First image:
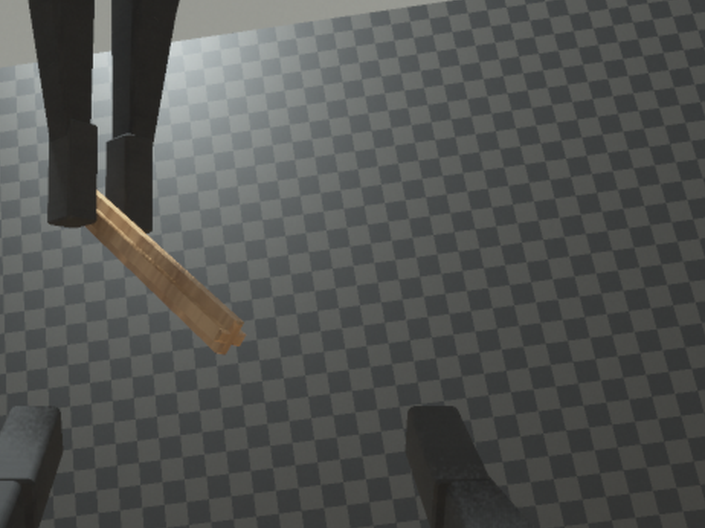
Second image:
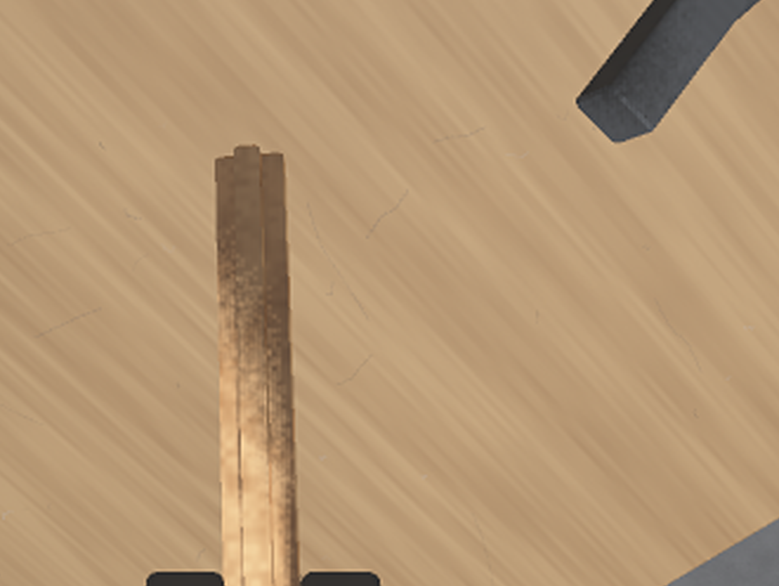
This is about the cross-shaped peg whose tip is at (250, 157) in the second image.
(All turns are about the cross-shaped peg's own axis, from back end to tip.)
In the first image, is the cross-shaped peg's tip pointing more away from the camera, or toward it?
toward
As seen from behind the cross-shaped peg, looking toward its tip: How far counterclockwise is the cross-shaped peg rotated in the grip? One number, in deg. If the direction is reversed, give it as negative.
7
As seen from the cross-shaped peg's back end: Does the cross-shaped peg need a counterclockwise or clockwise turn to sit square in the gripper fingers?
clockwise
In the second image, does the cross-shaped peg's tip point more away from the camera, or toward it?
away
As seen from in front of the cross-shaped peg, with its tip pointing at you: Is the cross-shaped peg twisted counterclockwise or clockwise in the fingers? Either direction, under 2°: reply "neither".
clockwise
